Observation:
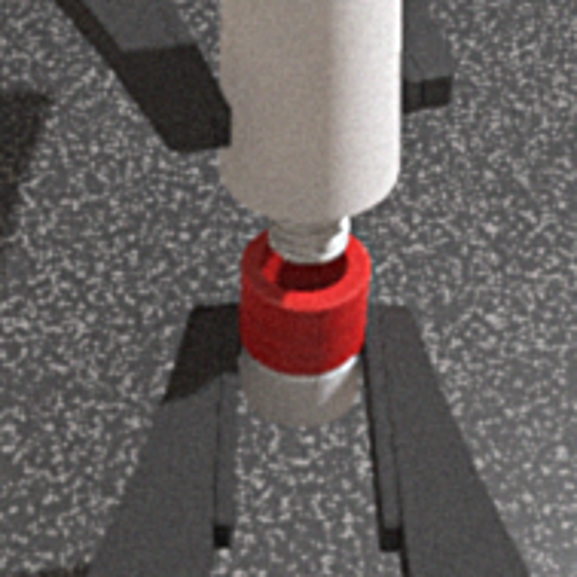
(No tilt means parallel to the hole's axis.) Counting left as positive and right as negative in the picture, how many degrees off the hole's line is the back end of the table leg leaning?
1.6°

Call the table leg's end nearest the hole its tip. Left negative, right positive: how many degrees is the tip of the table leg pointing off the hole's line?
1.6°
